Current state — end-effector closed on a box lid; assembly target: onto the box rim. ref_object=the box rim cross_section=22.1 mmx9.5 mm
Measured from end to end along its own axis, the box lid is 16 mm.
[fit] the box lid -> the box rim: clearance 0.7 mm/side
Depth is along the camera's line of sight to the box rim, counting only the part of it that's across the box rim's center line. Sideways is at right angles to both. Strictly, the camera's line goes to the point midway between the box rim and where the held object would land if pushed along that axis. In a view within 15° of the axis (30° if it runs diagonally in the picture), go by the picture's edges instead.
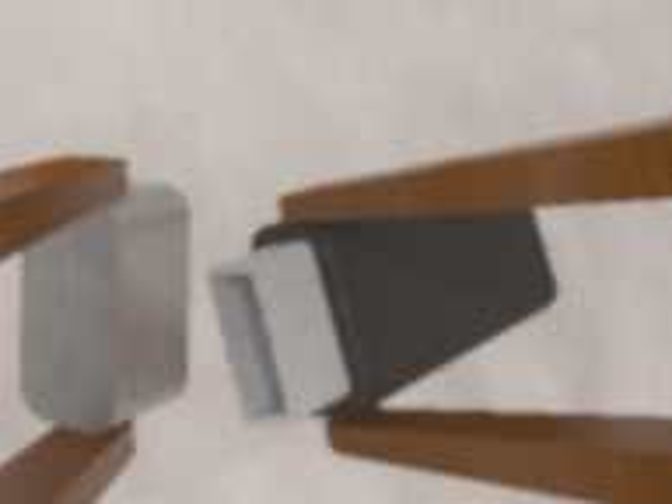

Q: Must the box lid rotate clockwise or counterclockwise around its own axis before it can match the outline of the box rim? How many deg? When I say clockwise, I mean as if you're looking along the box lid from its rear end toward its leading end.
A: 17° counterclockwise
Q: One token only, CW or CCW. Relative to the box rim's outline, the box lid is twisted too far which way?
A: CW
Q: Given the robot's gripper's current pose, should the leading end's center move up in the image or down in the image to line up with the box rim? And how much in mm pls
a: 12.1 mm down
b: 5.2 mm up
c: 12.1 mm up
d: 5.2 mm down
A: a
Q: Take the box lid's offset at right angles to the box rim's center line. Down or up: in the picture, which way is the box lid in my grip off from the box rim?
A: up
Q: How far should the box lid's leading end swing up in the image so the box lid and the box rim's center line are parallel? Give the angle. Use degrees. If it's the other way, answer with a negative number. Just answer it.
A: +1
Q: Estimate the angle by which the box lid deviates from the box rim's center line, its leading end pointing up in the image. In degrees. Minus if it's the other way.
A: -1
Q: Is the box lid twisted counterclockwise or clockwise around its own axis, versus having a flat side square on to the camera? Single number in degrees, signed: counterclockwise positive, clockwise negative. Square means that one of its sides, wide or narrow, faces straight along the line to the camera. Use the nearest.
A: -22
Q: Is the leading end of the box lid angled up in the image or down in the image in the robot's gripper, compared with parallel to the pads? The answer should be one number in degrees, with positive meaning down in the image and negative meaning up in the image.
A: +4
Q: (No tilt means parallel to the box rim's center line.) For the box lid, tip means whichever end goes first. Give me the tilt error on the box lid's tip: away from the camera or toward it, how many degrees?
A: Away from the camera, 10°
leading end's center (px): (142,286)
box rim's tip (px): (247,345)
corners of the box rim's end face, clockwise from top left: (203,269), (251,261), (295,426), (243,427)
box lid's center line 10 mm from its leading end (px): (96,300)
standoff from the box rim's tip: 16.5 mm
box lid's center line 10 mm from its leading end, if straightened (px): (88,306)
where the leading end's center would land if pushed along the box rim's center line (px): (222,257)
